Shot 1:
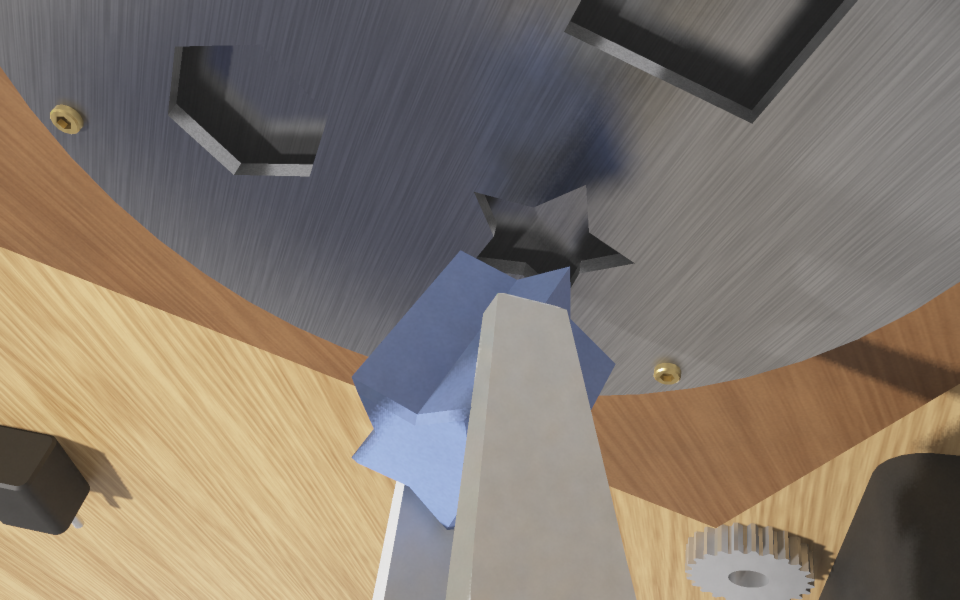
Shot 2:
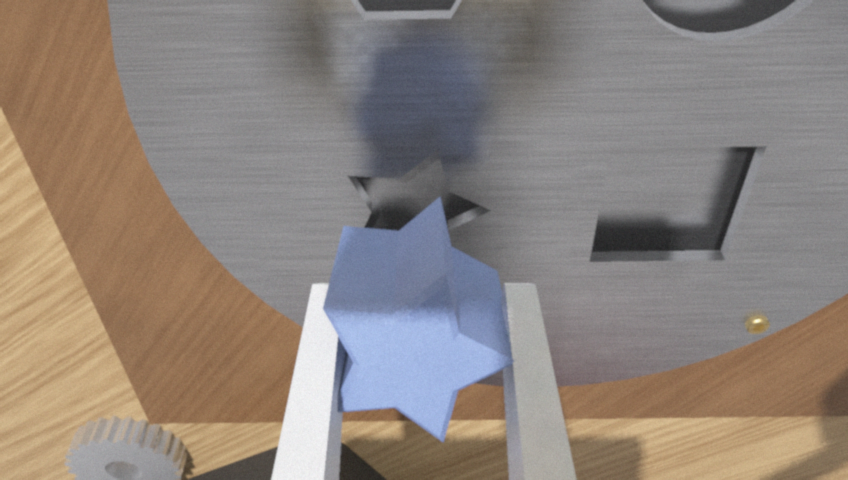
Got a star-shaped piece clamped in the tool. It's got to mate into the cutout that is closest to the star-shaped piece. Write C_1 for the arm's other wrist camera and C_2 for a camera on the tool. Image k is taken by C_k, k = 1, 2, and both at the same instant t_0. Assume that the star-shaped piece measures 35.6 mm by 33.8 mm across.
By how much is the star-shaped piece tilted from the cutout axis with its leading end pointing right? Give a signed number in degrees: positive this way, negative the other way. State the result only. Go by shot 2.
0

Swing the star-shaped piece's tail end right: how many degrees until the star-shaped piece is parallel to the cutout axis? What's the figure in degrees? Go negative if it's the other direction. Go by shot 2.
0

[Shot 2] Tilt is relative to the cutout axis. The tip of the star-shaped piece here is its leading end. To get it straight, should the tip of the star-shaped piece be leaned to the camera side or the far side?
Lean it 17° to the camera side.

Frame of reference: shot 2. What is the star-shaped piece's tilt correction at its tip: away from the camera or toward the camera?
The tip needs 17° toward the camera.

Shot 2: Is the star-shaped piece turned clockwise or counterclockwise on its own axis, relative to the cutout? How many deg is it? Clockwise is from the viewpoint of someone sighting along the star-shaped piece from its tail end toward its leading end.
clockwise, 1°
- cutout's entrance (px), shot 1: (543, 245)
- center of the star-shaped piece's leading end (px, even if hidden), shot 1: (527, 319)
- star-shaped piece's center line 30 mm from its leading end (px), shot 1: (452, 428)
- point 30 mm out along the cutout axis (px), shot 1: (519, 359)
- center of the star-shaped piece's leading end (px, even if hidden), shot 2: (413, 268)
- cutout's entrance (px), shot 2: (413, 211)
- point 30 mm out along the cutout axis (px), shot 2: (412, 299)
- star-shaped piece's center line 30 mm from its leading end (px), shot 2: (412, 340)
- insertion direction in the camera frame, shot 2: [0.00, -0.66, 0.75]
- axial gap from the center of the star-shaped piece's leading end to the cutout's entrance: 20.5 mm
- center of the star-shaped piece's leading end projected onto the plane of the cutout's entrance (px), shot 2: (414, 211)
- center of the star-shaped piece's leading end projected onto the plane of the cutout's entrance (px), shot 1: (543, 245)

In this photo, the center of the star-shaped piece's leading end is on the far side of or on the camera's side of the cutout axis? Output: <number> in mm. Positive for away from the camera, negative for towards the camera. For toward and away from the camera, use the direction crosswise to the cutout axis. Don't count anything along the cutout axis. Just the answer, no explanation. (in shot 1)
-0.2
